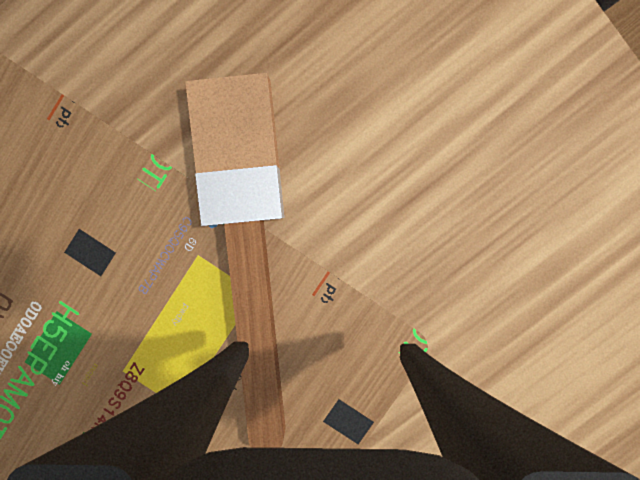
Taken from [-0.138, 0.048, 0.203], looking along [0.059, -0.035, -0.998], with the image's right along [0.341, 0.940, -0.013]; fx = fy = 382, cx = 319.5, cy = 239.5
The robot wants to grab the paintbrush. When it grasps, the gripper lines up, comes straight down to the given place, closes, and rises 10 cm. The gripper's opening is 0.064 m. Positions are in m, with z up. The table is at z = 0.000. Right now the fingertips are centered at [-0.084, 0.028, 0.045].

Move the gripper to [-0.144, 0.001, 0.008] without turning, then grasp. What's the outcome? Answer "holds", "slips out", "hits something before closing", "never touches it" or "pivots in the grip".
holds
